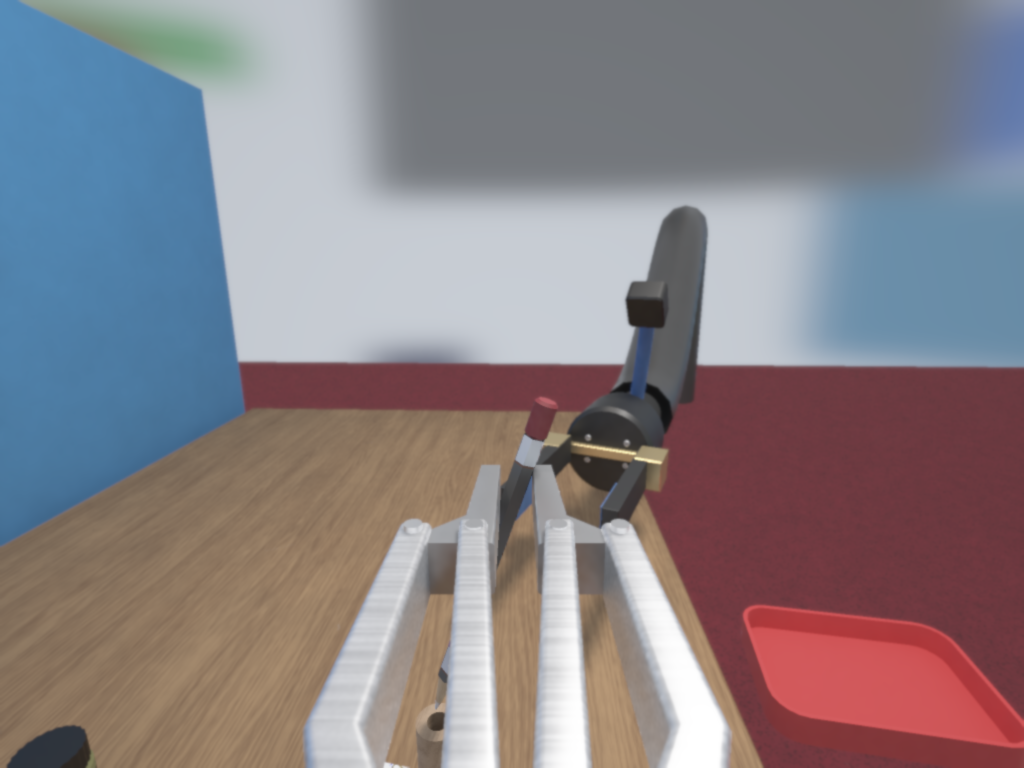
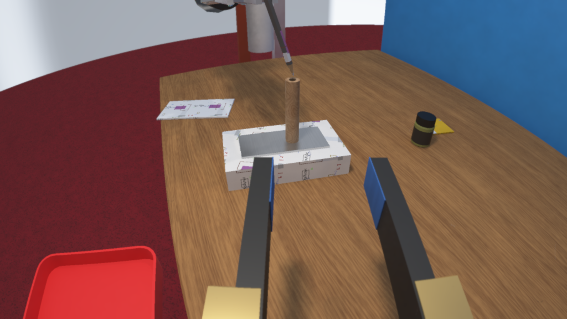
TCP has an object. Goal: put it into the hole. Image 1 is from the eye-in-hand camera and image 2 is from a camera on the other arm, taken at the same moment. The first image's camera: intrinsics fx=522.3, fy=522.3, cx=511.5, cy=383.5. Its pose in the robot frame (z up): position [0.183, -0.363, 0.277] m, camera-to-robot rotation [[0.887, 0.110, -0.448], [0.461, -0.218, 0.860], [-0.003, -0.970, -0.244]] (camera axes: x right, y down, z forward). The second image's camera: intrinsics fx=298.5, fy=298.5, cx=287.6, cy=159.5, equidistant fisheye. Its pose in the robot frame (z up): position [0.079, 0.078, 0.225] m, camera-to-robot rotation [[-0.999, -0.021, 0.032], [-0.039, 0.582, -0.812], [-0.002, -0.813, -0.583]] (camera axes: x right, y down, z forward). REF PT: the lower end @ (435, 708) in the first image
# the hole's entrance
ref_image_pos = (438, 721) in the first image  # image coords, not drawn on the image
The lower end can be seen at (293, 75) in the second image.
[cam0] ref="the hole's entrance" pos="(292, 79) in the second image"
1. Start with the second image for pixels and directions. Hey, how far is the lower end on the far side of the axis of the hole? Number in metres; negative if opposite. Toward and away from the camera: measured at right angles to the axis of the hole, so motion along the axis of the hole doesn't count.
-0.0005

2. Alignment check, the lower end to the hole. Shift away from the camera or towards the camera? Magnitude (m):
0.0005 m away

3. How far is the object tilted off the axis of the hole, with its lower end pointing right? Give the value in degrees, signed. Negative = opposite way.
17

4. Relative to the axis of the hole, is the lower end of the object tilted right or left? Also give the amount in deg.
17° right

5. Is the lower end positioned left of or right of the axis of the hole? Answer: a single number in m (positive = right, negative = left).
0.0011

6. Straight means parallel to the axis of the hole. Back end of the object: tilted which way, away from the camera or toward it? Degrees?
Toward the camera, 8°
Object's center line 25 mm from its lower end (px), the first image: (455, 654)
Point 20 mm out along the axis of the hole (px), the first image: (435, 676)
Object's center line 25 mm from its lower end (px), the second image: (286, 56)
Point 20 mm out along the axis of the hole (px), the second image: (292, 62)
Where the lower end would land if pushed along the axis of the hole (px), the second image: (293, 79)
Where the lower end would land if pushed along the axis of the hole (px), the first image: (436, 719)

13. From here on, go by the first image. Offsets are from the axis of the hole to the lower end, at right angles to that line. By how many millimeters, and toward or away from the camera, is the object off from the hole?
1.0 mm away from the camera.

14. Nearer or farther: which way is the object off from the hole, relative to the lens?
Farther
